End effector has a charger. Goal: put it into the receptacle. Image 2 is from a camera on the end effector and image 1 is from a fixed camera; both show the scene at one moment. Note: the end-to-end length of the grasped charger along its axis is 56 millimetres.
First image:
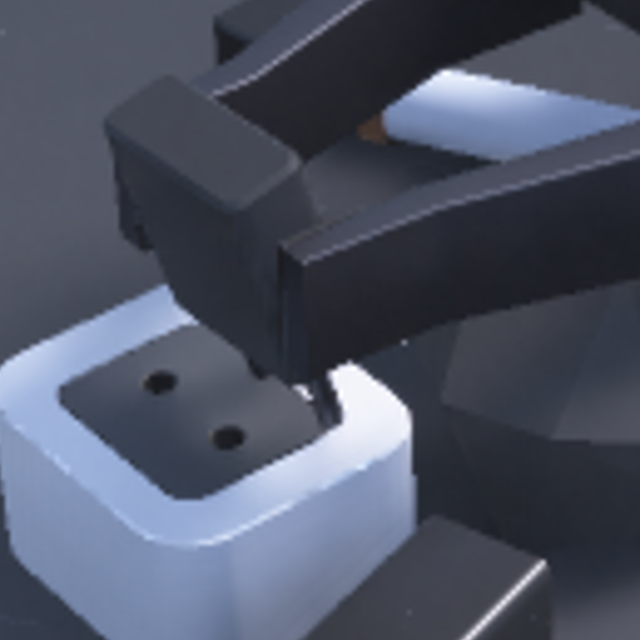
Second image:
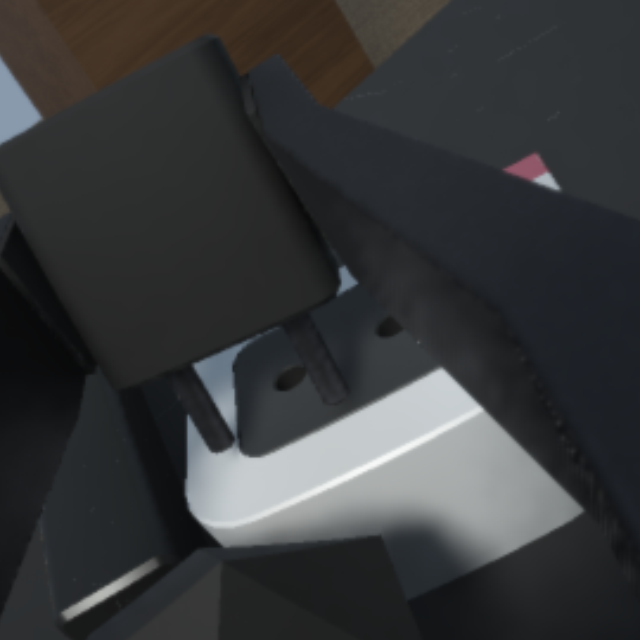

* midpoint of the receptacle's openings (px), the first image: (193, 409)
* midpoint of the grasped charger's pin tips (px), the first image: (298, 396)
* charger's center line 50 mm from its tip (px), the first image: (209, 167)
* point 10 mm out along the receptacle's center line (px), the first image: (188, 360)
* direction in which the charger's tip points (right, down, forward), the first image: [0.19, 0.68, 0.71]
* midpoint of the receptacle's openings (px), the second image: (340, 351)
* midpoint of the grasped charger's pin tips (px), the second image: (280, 423)
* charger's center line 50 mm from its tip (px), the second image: (119, 131)
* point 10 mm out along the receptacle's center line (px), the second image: (312, 308)
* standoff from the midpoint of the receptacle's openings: 2.5 mm
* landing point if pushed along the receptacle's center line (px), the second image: (287, 433)
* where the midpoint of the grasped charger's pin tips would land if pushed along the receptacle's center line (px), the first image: (299, 408)
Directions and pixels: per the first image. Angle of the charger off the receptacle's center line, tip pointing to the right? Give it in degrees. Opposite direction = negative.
13
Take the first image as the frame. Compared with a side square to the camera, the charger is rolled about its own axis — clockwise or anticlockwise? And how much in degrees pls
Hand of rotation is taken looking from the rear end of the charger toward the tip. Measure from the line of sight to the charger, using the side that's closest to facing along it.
anticlockwise, 23°
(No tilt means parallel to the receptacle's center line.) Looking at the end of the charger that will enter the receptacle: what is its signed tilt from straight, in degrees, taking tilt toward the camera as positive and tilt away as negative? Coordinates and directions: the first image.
-5°
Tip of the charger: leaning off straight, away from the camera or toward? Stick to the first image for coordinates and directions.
Away
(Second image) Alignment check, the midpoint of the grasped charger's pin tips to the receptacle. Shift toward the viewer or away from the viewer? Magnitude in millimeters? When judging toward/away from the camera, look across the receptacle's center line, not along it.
away, 10.1 mm
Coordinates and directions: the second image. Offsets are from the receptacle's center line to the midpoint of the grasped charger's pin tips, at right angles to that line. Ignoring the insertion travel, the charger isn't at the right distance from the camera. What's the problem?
It's too close to the camera.
